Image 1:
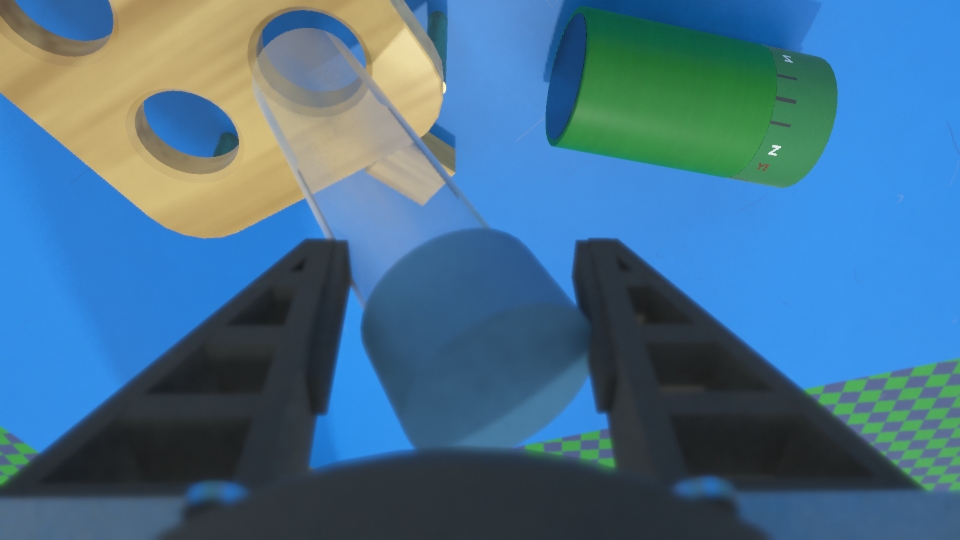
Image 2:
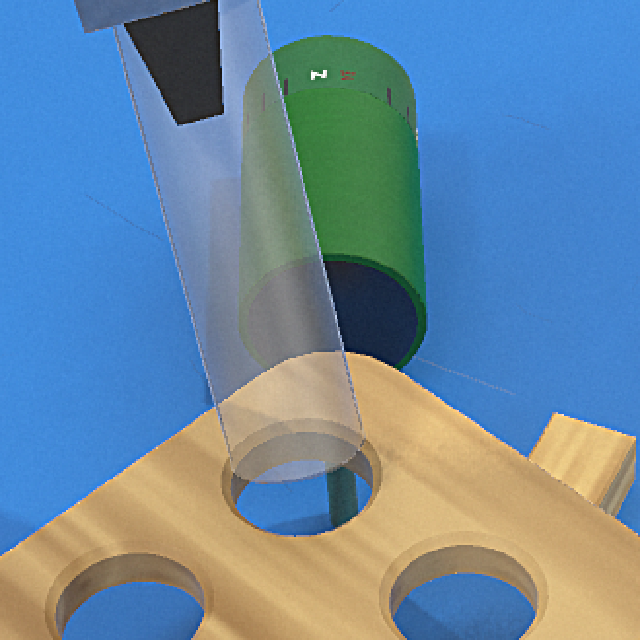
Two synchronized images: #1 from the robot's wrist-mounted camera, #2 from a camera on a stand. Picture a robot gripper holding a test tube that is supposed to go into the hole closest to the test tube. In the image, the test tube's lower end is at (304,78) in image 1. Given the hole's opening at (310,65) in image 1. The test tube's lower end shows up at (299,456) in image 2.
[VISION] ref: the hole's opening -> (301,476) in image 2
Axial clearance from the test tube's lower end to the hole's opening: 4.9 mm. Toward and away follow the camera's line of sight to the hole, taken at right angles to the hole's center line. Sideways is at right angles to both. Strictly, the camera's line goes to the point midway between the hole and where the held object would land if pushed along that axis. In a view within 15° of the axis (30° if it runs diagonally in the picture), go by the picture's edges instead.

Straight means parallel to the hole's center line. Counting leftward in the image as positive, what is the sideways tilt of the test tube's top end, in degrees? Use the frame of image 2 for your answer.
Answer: 7.7°
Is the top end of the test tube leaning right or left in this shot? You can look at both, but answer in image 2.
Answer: Left.
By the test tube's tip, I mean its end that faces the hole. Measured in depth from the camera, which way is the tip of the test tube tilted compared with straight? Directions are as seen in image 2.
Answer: Toward the camera
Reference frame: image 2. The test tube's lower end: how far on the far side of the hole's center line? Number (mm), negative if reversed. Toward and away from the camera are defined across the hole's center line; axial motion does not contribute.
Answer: -0.5
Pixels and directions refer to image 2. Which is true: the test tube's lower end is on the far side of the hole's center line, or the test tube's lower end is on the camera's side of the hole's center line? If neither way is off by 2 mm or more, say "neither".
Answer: neither
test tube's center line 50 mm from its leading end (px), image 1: (392,215)
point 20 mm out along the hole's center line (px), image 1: (294,121)
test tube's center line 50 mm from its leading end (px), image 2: (218,141)
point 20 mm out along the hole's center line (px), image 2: (291,383)
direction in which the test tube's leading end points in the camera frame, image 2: [0.19, 0.88, 0.43]
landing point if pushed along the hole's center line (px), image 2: (302,478)
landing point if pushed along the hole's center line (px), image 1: (308,65)
